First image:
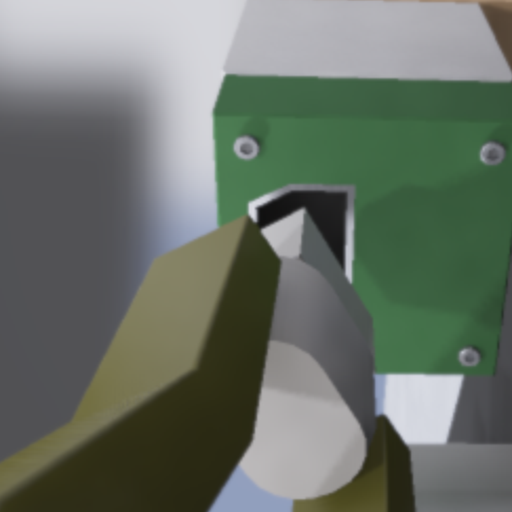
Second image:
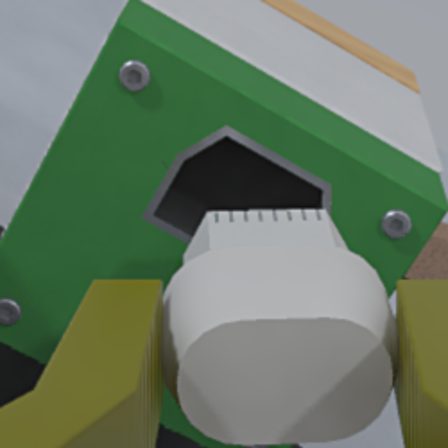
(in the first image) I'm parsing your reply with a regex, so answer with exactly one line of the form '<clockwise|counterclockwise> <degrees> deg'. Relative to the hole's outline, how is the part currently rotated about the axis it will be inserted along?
counterclockwise 30 deg

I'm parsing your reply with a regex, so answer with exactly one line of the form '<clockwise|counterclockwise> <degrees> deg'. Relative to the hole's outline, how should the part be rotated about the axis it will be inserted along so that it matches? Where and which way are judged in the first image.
clockwise 30 deg

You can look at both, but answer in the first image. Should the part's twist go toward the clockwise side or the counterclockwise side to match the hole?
clockwise

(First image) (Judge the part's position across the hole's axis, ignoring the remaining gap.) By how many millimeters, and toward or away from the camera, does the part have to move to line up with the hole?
4 mm away from the camera.

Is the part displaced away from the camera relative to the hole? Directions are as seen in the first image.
No

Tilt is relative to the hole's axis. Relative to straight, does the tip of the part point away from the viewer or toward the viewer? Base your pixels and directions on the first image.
away
